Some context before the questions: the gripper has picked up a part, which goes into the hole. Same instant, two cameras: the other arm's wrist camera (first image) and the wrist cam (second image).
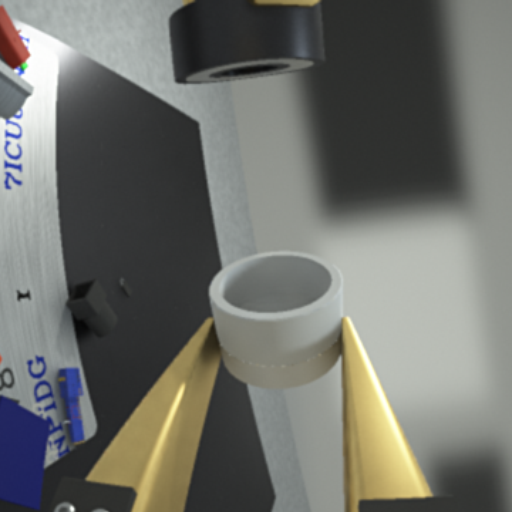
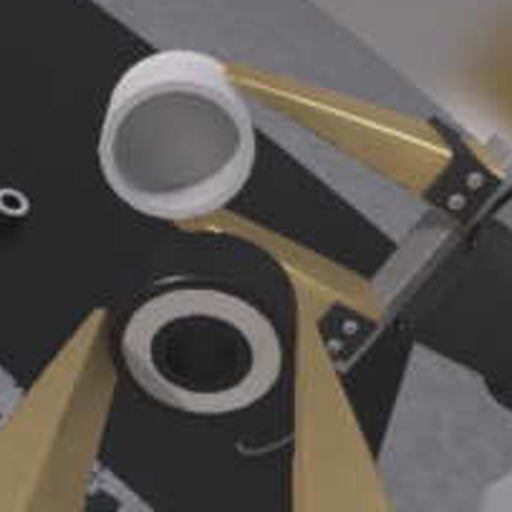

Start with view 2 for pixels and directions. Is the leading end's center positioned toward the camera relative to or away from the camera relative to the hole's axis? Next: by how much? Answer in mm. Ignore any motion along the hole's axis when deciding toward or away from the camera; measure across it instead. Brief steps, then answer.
View 2: leading end at (210, 306), hole at (177, 152)
View 1: leading end at (249, 70), hole at (275, 280)
Let g be the gap along the axis, d the offset away from view 2's camera, and s the offset to the right in view 2
s ≈ 6.1 mm
In view 2 it looks 27.6 mm out along the axis: 0.41 g + 0.91 d - 0.04 s = 27.6
In view 1 it looks 45.5 mm out along the axis: 0.86 g - 0.19 d - 0.47 s = 45.5
Solving: g = 57.3 mm, d = 4.8 mm
Final answer: away, 4.8 mm
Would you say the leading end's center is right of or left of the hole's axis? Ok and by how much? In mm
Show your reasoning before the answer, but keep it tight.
Leading end at (210, 306), hole at (177, 152)
Gap along the axis ≈ 57.1 mm
Pushed straight in, it lands at (202, 170)
Its miss has a component of 25.0 px right
Scale that way ≈ 4.08 px/mm
Offset = 25.0 / 4.08 = 6.1 mm
Final answer: right, 6.1 mm
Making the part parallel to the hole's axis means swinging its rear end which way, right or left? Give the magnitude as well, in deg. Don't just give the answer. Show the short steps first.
Leading end at (210, 306)
10 mm back along its center line: (204, 340)
If it were straight, that would be at (212, 340)
The difference has a component of 8.4 px left
At about 5.86 px/mm, that's 8.4 / 5.86 = 1.4 mm
Its rear end leans asin(1.4 / 10) = 8° that way, so its leading end points right
Final answer: right, 8 deg
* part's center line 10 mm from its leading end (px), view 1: (245, 27)
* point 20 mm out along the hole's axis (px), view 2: (176, 188)
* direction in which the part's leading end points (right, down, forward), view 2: [0.01, -0.64, 0.77]
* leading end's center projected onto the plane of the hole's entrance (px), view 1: (267, 295)
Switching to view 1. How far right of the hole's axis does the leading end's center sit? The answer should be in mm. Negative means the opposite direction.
-2.6
